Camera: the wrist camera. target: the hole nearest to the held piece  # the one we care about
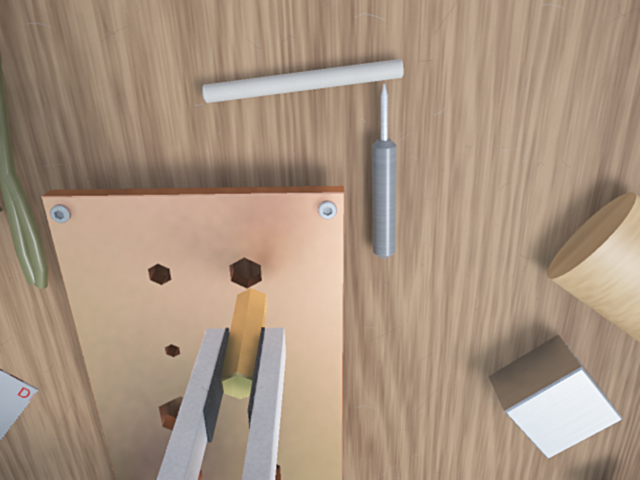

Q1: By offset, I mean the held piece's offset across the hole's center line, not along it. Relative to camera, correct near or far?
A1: Near

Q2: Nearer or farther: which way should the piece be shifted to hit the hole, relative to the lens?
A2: Nearer

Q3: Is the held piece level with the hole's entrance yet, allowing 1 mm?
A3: no

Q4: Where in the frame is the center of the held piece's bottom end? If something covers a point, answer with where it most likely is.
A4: (252, 299)

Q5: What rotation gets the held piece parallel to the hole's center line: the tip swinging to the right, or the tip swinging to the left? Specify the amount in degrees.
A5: right, 2.0°

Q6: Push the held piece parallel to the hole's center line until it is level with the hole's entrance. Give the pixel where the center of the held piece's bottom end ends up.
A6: (256, 280)

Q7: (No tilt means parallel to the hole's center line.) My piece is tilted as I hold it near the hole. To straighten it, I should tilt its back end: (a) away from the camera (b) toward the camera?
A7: b

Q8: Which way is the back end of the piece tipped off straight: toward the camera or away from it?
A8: The back end is tipped away from the camera.

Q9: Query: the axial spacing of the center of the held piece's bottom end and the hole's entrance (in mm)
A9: 12.3 mm

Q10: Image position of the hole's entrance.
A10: (245, 273)

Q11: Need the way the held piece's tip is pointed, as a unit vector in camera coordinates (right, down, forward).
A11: [-0.01, -0.55, 0.83]
